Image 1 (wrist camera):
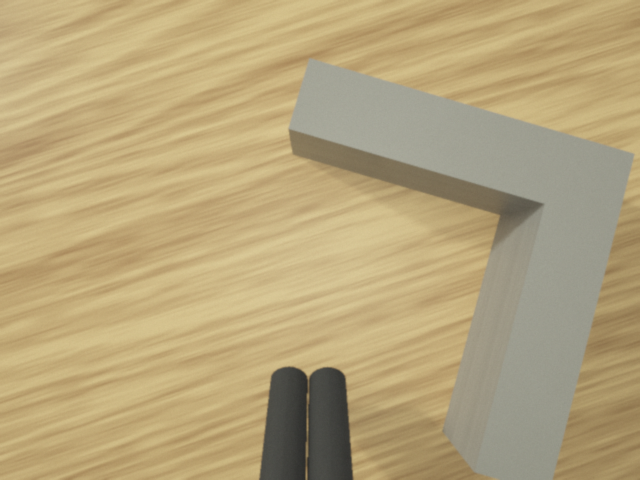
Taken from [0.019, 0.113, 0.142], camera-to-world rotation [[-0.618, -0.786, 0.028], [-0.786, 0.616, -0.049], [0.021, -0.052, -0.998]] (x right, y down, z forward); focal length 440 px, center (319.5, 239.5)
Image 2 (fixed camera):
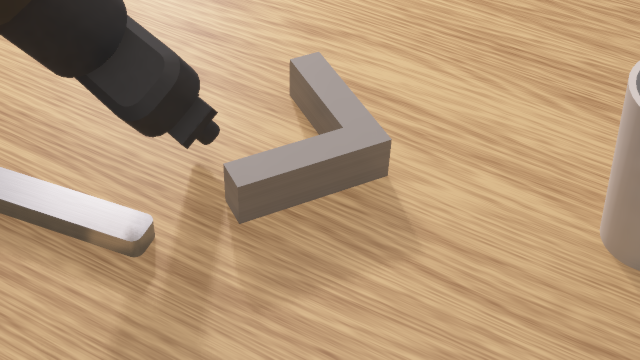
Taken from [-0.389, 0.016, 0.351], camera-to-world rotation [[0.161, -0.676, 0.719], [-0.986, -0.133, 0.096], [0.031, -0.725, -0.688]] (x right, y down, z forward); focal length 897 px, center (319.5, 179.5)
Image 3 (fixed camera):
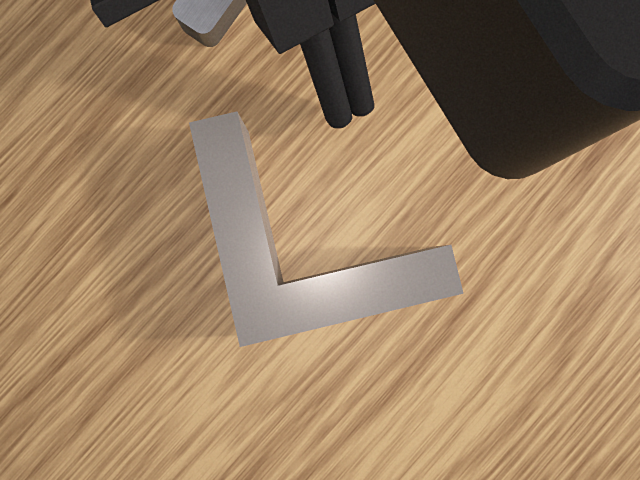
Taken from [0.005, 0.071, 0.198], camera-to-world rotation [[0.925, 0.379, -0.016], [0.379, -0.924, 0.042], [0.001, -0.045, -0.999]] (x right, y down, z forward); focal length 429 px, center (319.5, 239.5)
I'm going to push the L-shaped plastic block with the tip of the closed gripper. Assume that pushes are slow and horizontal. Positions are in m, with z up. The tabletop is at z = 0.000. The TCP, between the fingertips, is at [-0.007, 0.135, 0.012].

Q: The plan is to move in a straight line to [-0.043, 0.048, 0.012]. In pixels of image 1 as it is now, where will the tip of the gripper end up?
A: [613, 291]

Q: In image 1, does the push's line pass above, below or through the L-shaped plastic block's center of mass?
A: Below it

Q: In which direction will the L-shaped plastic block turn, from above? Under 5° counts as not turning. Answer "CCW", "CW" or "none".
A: CCW
